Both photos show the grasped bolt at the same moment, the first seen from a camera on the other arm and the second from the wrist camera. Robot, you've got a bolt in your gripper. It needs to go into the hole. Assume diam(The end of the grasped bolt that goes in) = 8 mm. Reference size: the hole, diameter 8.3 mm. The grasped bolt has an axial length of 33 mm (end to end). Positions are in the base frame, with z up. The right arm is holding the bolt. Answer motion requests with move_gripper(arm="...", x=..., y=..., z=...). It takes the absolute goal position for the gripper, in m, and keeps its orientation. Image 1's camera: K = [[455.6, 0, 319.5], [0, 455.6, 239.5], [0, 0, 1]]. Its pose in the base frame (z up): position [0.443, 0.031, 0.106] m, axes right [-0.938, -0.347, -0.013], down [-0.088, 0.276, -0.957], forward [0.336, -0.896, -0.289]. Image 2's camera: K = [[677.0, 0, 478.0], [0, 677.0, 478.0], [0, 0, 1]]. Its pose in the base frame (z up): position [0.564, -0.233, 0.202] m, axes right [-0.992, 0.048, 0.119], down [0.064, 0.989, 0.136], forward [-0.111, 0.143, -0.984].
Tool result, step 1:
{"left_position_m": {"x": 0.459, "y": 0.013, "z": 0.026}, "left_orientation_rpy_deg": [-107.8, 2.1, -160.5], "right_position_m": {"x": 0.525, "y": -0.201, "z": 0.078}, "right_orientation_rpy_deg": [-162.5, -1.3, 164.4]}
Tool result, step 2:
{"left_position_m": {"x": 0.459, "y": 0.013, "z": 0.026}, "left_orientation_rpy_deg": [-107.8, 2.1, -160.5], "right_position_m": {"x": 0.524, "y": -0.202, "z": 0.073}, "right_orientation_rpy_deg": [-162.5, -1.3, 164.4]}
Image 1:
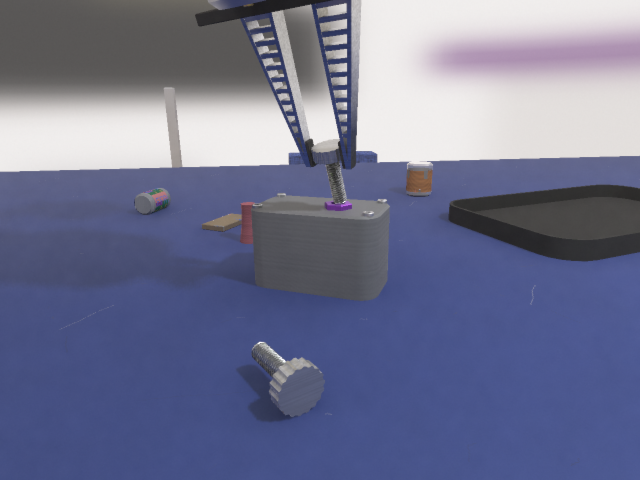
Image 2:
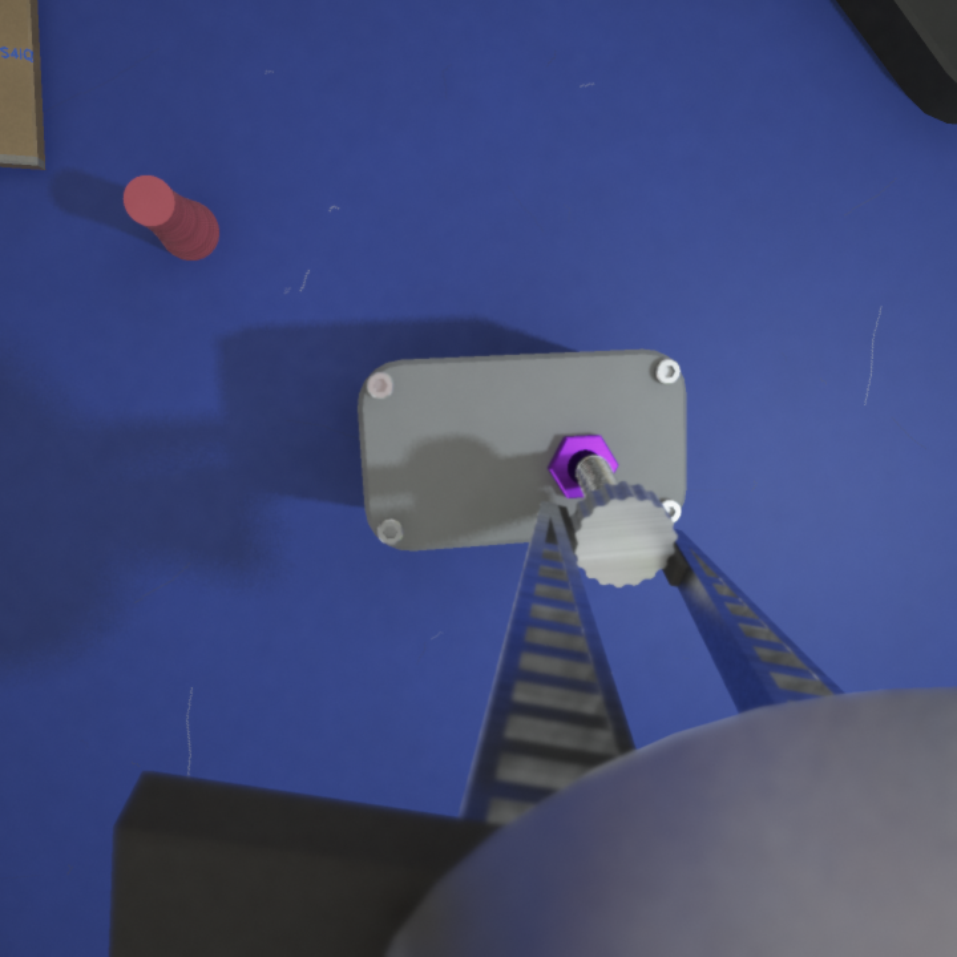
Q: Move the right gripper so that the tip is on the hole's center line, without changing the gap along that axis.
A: move_gripper(arm="right", x=0.525, y=-0.203, z=0.073)

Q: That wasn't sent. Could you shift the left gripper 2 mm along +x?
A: move_gripper(arm="left", x=0.461, y=0.013, z=0.026)
